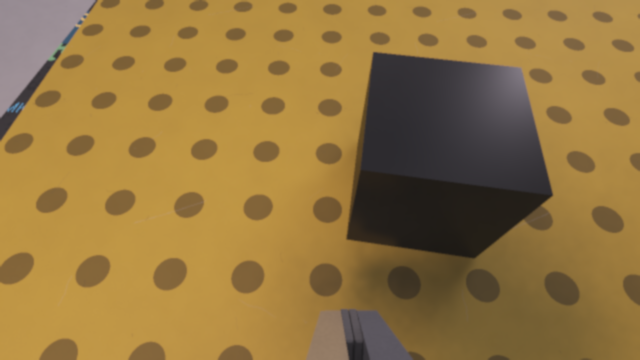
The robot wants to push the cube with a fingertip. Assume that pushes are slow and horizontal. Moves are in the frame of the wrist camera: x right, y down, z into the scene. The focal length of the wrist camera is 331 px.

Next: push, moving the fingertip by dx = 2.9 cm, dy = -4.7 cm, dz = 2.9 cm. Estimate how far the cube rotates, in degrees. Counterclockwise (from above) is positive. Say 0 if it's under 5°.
0

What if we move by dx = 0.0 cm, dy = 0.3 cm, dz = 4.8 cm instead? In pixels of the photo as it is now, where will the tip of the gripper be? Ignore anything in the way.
[339, 285]
